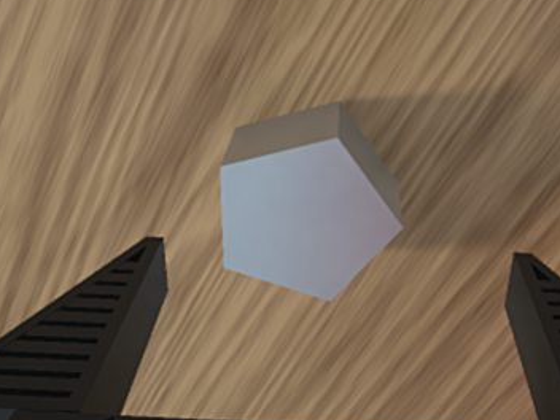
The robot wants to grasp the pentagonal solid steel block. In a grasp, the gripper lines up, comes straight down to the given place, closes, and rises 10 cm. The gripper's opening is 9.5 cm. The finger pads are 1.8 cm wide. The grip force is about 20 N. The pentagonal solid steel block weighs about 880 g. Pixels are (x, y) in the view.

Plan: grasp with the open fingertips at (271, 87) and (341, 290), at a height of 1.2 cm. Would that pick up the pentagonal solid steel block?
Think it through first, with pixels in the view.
Way in: clear.
The fingers overlap it by 2.3 cm from their tips.
Width at the pads: 6.6 cm
Once gripped, the pads press on it head-on.
Weight: about 880 g
Center of mass: (305, 199), 0.4 cm horizontally from the middle of where it's gripped
The pads can hold that.
Answer: Yes.
